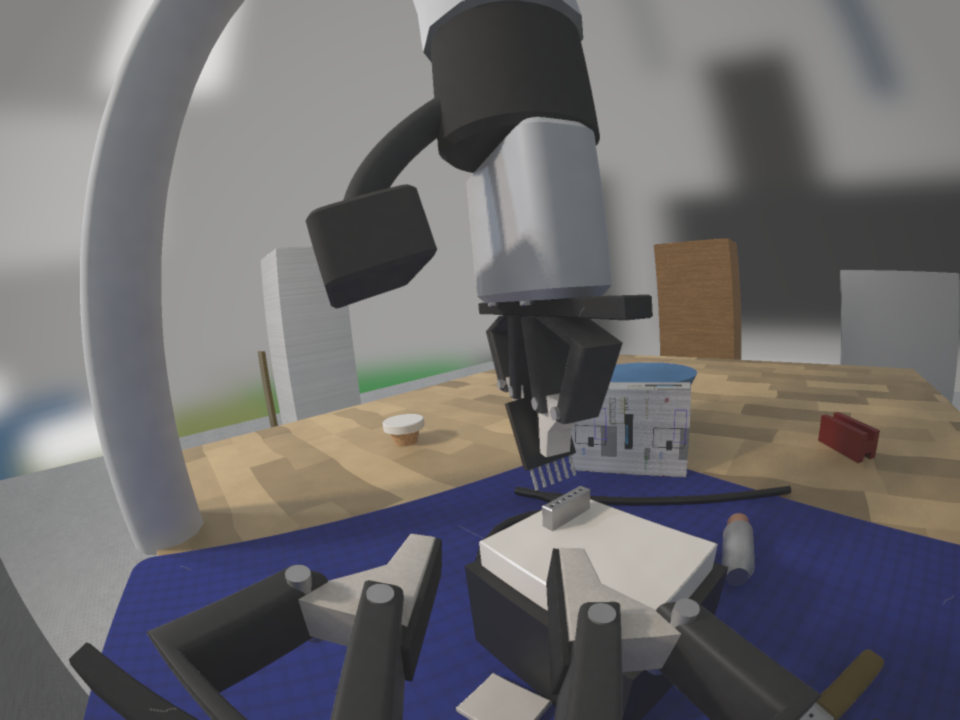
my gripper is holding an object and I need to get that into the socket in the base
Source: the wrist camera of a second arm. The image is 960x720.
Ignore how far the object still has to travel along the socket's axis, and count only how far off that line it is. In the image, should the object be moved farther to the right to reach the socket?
Yes

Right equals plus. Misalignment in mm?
-4 mm

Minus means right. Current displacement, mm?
4 mm

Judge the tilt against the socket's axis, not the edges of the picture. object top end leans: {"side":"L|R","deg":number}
{"side":"L","deg":14}

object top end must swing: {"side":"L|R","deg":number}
{"side":"R","deg":14}

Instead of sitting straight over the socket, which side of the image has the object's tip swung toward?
Right

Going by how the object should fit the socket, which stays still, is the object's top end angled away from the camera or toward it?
The top end is angled 14 degrees away from the camera.
